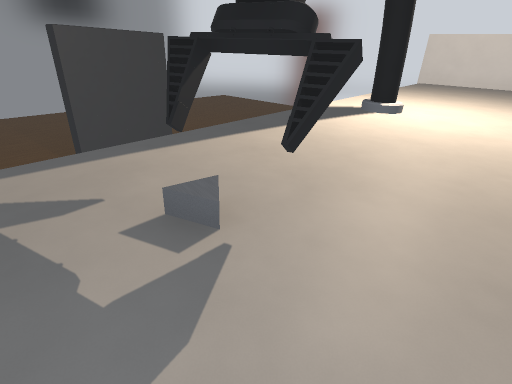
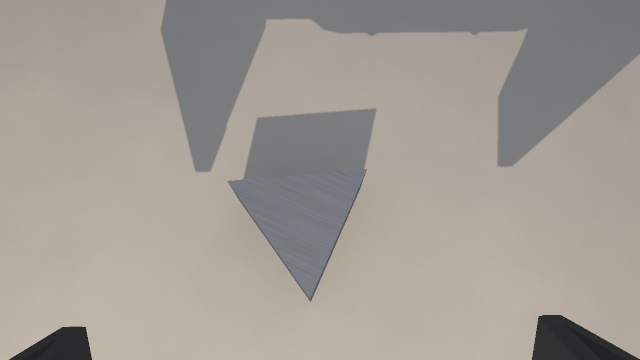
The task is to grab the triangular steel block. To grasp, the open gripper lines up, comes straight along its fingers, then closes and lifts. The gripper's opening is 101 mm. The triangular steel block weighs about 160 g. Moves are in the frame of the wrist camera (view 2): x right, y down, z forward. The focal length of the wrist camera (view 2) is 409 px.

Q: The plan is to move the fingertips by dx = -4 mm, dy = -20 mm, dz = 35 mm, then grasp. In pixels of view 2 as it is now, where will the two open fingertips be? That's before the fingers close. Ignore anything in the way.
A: [141, 243] and [463, 236]

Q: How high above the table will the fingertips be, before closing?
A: 23 mm

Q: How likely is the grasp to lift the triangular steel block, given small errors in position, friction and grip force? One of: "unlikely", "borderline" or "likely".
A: unlikely

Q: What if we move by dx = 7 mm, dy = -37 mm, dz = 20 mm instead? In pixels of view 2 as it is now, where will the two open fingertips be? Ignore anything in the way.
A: [158, 190] and [522, 183]
